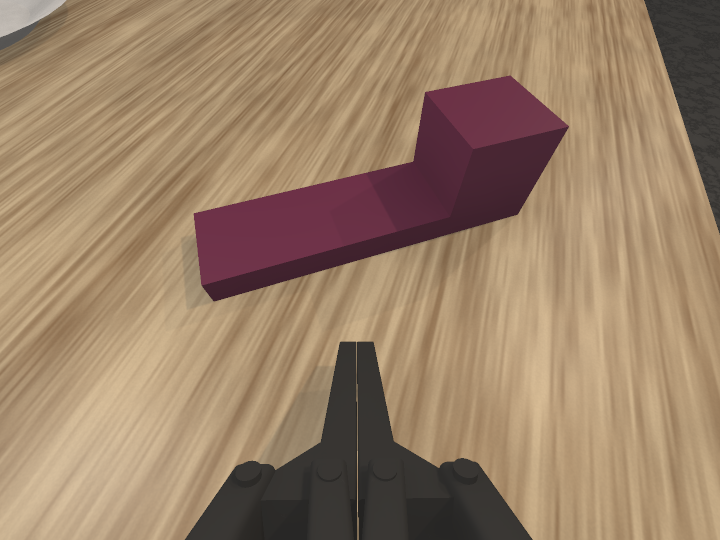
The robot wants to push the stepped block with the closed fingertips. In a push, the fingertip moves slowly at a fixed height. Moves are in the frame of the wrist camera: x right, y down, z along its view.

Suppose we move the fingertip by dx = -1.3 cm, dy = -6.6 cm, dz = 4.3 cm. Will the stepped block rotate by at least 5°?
Yes
